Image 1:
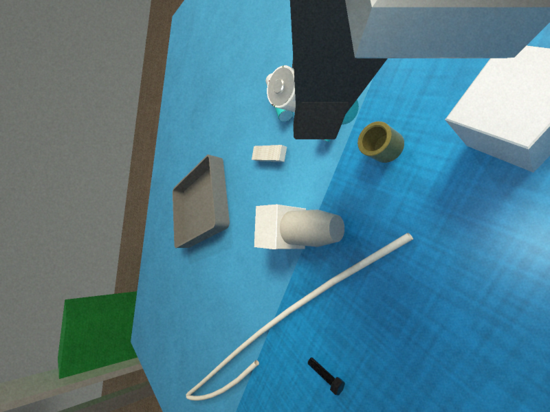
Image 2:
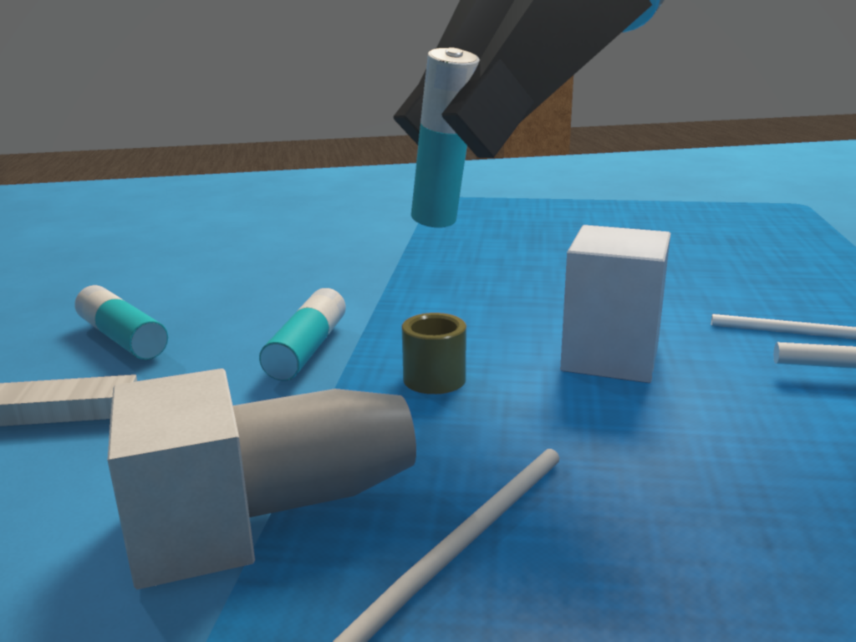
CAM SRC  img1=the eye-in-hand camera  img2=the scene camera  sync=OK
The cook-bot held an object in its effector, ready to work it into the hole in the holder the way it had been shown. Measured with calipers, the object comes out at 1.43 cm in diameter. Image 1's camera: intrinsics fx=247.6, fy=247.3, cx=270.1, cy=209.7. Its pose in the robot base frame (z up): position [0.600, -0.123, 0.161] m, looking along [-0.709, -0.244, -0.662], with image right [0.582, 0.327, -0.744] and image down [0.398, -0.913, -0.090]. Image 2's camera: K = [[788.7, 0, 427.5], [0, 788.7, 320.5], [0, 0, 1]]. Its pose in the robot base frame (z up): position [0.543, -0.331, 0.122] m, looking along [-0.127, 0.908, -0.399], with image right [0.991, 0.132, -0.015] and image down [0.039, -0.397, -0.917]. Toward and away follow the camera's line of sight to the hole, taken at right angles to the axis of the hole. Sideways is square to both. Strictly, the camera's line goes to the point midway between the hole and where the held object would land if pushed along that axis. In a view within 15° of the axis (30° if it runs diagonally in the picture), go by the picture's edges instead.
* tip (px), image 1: [345, 109]
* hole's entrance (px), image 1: [373, 138]
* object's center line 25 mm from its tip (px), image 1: [318, 100]
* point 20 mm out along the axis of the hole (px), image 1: [356, 128]
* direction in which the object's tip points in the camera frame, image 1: [0.69, -0.12, 0.71]
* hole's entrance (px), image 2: [433, 324]
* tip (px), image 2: [433, 217]
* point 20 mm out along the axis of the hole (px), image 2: [433, 266]
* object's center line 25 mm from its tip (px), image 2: [443, 141]
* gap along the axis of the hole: 34 mm
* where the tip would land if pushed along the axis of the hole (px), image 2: [434, 318]
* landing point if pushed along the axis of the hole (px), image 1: [376, 130]
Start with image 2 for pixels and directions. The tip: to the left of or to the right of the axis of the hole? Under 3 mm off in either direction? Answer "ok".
ok
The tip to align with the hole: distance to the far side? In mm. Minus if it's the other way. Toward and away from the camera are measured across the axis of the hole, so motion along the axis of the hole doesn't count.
-5
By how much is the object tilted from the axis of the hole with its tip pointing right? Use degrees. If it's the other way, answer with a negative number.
-7
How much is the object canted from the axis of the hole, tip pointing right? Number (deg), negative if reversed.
-7
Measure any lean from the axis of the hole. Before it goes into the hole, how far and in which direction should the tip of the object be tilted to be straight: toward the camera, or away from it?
10° toward the camera
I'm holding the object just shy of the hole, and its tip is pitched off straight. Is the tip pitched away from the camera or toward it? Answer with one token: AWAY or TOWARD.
AWAY
